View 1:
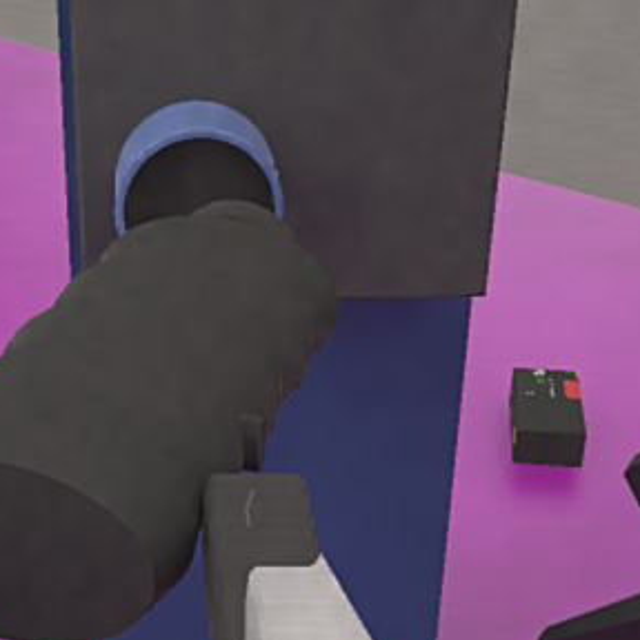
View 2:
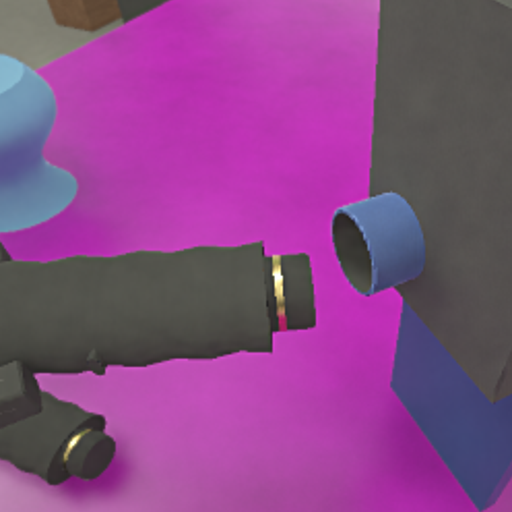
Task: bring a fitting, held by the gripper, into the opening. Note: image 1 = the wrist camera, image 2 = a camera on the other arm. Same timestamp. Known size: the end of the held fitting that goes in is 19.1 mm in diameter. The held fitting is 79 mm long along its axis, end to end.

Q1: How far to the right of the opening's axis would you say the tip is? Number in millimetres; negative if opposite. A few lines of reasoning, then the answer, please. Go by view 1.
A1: Tip at (238, 266), opening at (199, 212)
Gap along the axis ≈ 14.2 mm
Pushed straight in, it lands at (231, 231)
Its miss has a component of 29.3 px right
Scale that way ≈ 6.99 px/mm
Offset = 29.3 / 6.99 = 4.2 mm
So: 4.2
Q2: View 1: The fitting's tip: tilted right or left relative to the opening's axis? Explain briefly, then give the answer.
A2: Tip at (238, 266)
50 mm back along its center line: (109, 421)
If it were straight, that would be at (269, 433)
The difference has a component of 156.7 px left
At about 9.35 px/mm, that's 156.7 / 9.35 = 16.8 mm
Its tail end leans asin(16.8 / 50) = 20° that way, so its tip points right
So: right
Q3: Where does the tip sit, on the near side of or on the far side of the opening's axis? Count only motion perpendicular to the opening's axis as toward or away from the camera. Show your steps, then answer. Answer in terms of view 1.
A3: View 1: tip at (238, 266), opening at (199, 212)
View 2: tip at (311, 290), opening at (351, 253)
Let g be the gap along the axis, d the offset away from view 1's camera, and s the offset to the right in view 1
s ≈ 4.2 mm
In view 1 it looks 7.9 mm out along the axis: 0.32 g + 0.95 d - 0.03 s = 7.9
In view 2 it looks 12.7 mm out along the axis: 0.93 g + 0.23 d - 0.3 s = 12.7
Solving: g = 14.1 mm, d = 3.7 mm
So: far side
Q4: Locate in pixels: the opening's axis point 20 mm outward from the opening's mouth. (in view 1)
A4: (205, 261)
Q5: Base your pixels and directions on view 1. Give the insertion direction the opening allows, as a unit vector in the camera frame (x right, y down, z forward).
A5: [0.00, -0.51, 0.86]
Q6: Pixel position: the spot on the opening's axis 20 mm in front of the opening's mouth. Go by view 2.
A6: (282, 278)
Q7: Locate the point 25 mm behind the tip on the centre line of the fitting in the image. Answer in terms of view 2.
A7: (211, 299)
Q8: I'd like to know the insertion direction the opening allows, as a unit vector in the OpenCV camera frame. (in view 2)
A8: [0.88, -0.36, 0.33]
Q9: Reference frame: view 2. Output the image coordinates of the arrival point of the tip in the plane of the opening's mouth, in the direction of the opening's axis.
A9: (360, 272)
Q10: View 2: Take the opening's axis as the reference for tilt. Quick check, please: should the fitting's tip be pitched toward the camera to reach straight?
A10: No
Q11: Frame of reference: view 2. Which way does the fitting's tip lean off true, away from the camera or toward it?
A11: Toward
